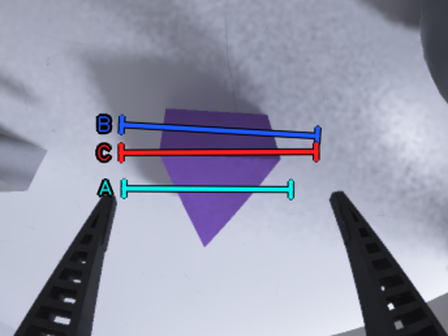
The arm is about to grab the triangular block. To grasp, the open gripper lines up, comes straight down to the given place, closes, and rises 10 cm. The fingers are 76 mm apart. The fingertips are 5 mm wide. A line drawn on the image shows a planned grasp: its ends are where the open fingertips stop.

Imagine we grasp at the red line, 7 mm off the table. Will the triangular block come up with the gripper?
Yes.
